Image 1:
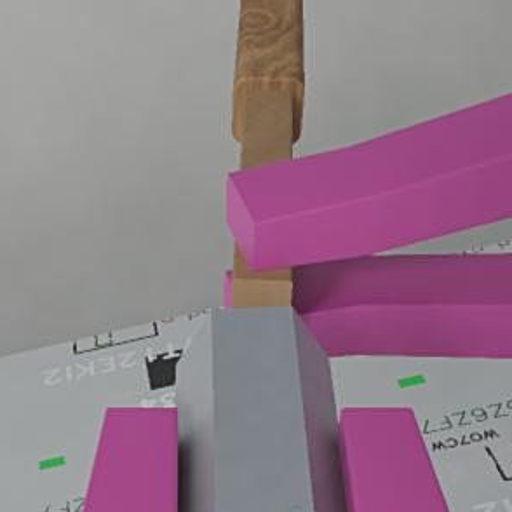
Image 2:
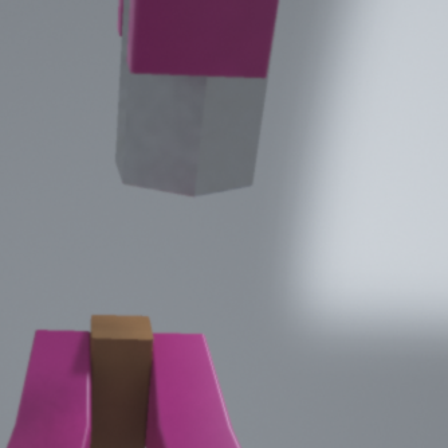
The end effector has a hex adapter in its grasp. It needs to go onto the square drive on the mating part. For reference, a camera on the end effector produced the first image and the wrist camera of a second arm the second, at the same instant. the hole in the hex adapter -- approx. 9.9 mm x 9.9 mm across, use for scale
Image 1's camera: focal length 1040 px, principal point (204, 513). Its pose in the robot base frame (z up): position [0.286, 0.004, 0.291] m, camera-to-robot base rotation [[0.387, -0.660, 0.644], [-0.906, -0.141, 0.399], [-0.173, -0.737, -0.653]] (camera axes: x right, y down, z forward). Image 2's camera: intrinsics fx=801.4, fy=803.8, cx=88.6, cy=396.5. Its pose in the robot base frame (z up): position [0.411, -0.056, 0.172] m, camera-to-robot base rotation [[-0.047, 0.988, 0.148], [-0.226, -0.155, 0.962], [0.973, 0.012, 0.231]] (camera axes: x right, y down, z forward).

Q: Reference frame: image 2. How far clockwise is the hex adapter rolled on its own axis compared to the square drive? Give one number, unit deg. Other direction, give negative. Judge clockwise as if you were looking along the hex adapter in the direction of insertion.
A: 27.0
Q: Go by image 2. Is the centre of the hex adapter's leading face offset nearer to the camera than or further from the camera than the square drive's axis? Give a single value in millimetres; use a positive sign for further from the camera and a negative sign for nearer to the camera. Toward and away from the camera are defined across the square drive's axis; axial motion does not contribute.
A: 2
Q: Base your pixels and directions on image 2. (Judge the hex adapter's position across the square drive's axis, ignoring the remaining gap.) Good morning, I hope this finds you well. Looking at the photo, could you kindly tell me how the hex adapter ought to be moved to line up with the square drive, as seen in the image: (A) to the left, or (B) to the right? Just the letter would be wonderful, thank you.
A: A
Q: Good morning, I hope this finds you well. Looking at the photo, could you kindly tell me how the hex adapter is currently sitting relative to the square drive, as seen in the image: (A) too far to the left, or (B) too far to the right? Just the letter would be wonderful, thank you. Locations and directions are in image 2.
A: B
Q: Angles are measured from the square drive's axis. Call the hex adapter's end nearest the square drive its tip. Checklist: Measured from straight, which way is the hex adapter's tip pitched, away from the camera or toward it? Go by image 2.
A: The tip is pitched 3.7° away from the camera.
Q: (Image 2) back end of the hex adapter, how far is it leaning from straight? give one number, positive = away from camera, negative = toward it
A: -3.7°
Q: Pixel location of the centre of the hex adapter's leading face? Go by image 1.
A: (252, 361)
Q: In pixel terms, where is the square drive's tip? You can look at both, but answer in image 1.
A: (260, 305)
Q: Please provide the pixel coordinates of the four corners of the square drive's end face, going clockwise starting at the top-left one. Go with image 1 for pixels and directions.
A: (231, 278), (292, 281), (288, 330), (230, 327)
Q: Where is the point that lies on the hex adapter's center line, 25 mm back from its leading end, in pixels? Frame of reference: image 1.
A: (260, 490)
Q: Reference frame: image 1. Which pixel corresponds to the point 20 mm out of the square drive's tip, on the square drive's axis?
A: (257, 386)
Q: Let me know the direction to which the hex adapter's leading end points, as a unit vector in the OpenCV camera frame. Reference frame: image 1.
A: [-0.01, -0.73, 0.68]
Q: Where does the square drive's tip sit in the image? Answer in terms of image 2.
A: (121, 326)
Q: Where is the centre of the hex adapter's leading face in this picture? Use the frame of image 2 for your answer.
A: (181, 174)
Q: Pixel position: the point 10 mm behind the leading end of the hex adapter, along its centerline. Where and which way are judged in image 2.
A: (188, 102)
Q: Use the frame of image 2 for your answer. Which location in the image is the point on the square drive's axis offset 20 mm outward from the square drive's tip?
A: (128, 199)
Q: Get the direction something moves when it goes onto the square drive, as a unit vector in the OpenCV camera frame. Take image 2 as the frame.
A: [-0.03, 0.88, 0.47]
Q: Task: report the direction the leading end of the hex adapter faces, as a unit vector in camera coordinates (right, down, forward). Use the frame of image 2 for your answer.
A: [-0.04, 0.85, 0.52]
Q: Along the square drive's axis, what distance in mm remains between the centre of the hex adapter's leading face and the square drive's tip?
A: 24 mm
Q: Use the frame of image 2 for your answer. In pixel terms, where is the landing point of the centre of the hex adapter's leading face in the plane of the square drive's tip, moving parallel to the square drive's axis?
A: (168, 325)
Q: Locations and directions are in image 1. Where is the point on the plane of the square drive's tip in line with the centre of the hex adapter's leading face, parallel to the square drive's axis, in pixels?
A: (256, 264)
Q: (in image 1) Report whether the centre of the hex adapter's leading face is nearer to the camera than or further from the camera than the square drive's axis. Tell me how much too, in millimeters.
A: Nearer, 8 mm
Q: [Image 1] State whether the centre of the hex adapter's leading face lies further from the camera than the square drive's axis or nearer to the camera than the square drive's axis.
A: Nearer
